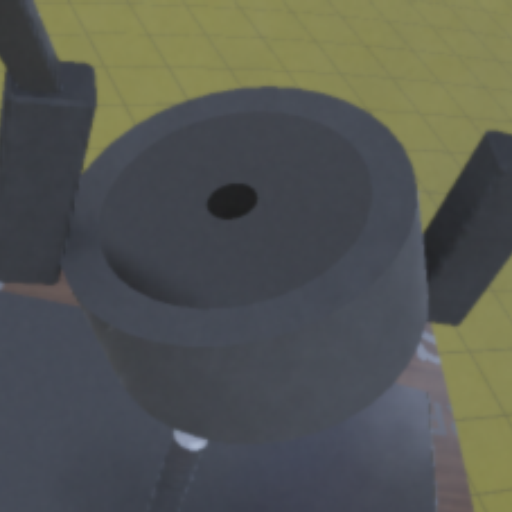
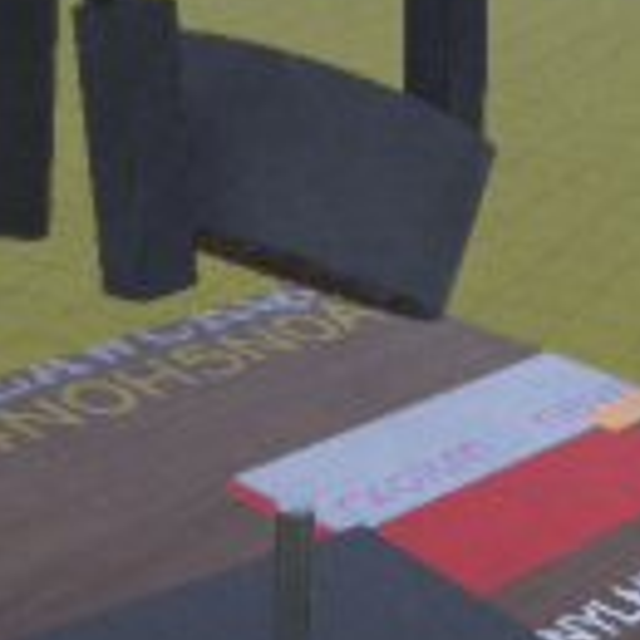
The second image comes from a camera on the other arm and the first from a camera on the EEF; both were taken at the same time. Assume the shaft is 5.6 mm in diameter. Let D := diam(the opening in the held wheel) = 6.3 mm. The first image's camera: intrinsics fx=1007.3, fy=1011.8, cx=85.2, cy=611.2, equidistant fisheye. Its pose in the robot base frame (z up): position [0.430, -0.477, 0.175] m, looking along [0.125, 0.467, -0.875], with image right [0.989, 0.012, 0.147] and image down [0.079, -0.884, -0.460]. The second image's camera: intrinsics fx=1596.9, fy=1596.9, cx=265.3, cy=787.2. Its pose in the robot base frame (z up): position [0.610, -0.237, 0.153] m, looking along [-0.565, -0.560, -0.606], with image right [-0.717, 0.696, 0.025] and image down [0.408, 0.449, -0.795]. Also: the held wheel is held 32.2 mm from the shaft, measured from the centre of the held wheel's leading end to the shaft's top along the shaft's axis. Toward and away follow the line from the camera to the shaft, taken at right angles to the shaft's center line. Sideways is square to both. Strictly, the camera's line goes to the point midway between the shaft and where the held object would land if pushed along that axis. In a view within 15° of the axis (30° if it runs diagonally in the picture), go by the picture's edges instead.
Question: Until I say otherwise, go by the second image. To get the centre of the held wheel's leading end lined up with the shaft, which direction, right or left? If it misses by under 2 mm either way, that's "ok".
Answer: Right
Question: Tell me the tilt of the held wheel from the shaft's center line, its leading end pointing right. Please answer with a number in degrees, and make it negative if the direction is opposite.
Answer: -16
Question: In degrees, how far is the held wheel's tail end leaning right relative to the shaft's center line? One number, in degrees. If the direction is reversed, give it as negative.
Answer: 16
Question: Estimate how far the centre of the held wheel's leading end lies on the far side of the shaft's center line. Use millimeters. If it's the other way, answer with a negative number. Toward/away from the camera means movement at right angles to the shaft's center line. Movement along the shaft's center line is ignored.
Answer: 0.2
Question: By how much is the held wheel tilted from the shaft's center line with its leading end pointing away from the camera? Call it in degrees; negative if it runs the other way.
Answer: -23
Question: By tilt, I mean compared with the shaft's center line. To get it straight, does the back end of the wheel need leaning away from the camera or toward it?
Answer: Toward the camera
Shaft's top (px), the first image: (192, 432)
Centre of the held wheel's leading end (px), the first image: (265, 309)
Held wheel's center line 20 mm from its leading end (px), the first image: (234, 206)
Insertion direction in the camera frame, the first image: [-0.15, 0.46, 0.88]
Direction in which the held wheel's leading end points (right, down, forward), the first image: [0.32, 0.38, 0.87]
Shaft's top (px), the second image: (295, 499)
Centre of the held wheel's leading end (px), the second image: (275, 268)
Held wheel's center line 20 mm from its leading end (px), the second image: (324, 107)
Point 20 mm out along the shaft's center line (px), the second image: (301, 362)
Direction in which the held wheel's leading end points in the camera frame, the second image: [-0.30, 0.92, 0.24]
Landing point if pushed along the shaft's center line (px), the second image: (269, 497)
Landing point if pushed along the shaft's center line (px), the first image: (207, 448)
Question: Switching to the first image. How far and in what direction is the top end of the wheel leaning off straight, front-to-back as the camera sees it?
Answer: 14° toward the camera
